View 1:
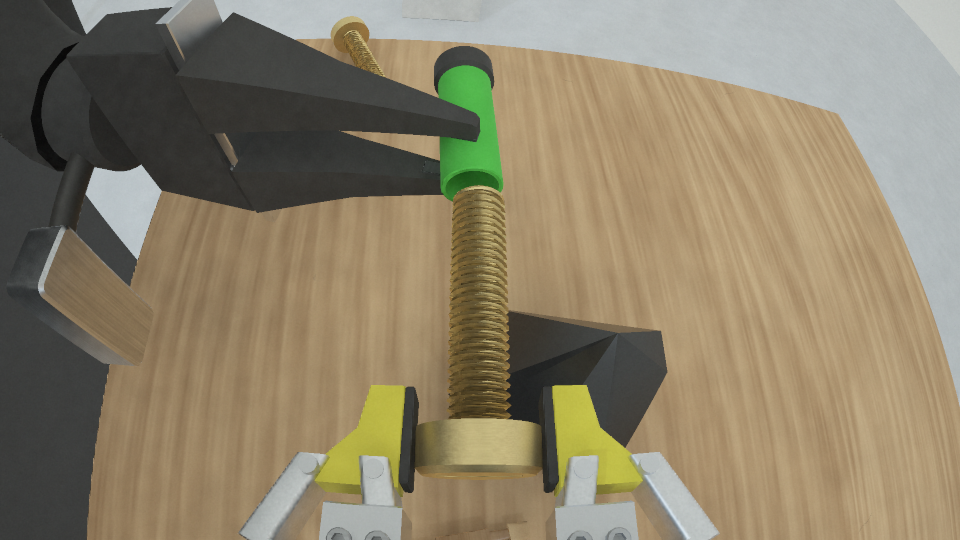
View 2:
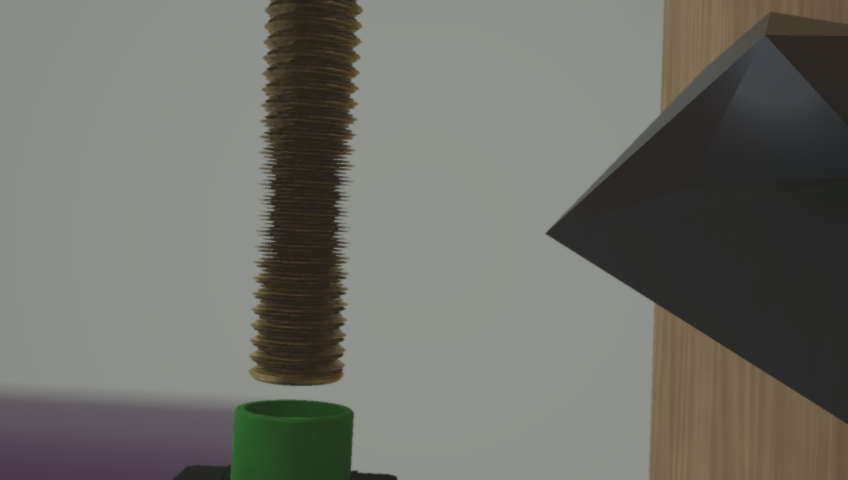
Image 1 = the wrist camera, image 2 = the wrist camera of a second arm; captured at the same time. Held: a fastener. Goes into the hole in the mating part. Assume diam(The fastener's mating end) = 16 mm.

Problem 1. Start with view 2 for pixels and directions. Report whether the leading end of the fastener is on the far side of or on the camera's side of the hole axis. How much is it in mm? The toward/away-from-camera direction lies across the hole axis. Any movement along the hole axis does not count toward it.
far side, 1.6 mm
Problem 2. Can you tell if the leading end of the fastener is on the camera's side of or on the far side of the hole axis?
far side
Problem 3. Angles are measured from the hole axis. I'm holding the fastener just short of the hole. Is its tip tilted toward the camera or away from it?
Away from the camera.
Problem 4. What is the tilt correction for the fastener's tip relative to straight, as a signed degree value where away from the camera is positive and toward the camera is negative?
-4°
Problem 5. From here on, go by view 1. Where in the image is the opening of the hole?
(472, 187)
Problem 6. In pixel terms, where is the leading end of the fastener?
(478, 200)
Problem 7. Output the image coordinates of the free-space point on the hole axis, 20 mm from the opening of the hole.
(476, 243)
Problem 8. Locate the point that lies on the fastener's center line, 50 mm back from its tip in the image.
(478, 361)
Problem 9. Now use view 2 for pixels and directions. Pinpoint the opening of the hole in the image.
(295, 408)
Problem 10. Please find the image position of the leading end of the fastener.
(296, 376)
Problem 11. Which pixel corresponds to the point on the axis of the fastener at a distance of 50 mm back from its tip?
(311, 73)
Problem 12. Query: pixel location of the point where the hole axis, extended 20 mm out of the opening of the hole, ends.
(301, 286)
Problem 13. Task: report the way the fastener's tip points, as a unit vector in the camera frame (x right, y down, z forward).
[-0.05, 1.00, 0.03]
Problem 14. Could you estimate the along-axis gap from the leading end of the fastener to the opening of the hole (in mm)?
5.0 mm
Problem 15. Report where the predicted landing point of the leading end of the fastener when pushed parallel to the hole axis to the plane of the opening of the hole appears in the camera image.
(295, 406)
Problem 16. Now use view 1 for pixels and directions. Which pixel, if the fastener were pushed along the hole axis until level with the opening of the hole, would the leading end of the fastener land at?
(477, 187)
